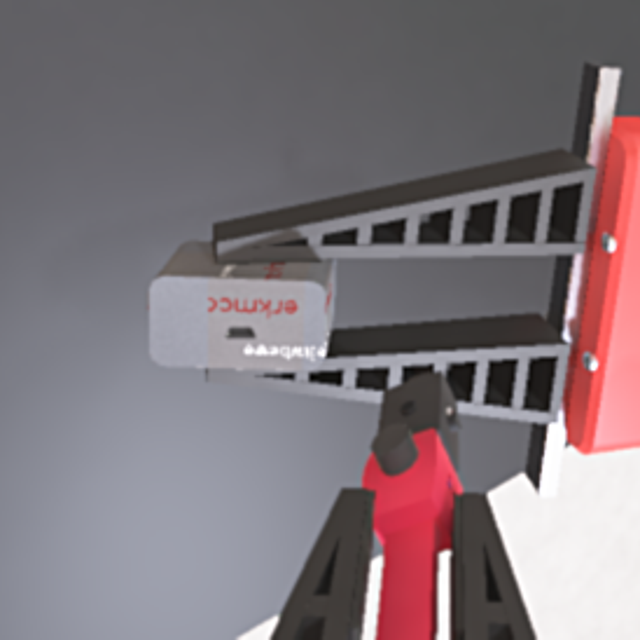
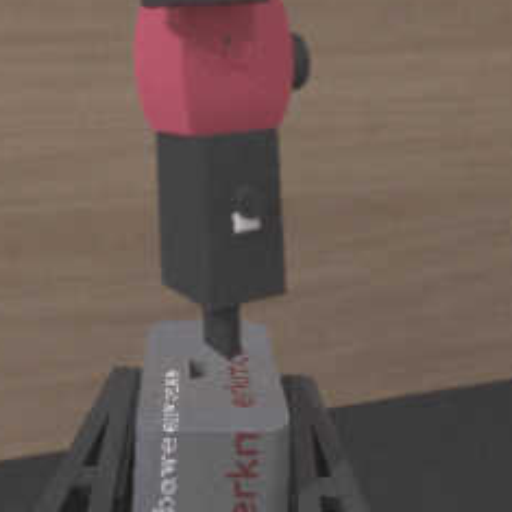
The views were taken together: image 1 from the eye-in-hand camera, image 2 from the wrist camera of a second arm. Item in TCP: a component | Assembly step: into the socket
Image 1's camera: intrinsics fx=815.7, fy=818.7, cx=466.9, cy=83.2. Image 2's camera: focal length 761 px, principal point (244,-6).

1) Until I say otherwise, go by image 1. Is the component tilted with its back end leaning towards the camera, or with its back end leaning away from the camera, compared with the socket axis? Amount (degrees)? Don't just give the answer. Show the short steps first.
Tip at (421,378)
50 mm back along its center line: (409,586)
If it were straight, that would be at (422,563)
The difference has a component of 26.5 px away from the camera
At about 6.08 px/mm, that's 26.5 / 6.08 = 4.4 mm
Its back end leans asin(4.4 / 50) = 5° that way, so its tip points towards the camera
Answer: away, 5°
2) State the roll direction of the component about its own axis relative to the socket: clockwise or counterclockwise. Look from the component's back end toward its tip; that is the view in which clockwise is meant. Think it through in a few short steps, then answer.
Across its tip, its midline runs from (408,383) to (435,373)
Matched to the socket, that would run from (407,377) to (436,379)
So it's rolled about 25° counterclockwise
Answer: counterclockwise
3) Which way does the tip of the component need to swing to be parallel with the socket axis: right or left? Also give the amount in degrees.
left, 1°
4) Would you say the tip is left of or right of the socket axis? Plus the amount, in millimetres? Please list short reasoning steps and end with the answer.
Tip at (421,378), socket at (240,333)
Gap along the axis ≈ 19.8 mm
Pushed straight in, it lands at (421,332)
Its miss has a component of 176.6 px right
Scale that way ≈ 4.4 px/mm
Offset = 176.6 / 4.4 = 40.1 mm
Answer: right, 40.1 mm
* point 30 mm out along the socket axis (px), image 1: (206,409)
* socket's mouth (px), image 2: (197,369)
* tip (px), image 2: (224,349)
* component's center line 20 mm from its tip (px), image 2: (216,165)
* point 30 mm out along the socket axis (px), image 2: (205,182)
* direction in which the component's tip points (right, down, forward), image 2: [0.05, 1.00, -0.08]
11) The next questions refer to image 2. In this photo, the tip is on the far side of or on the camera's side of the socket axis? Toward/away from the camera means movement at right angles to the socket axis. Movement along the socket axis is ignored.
camera's side
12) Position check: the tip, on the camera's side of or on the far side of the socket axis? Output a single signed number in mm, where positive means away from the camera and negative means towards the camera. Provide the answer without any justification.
-40.9
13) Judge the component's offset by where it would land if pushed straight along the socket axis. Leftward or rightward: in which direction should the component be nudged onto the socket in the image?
Leftward
